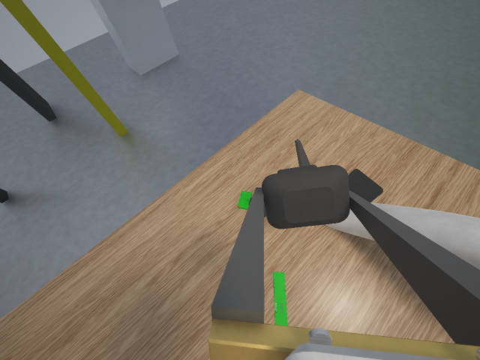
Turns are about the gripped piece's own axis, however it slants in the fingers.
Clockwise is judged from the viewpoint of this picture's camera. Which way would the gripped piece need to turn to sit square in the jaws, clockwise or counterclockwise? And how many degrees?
clockwise, 10.6°
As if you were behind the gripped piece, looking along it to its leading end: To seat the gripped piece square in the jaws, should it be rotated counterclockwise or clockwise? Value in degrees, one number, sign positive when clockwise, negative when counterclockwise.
10.6
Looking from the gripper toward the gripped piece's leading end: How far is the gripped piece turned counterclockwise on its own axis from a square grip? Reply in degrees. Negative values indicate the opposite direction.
10.6
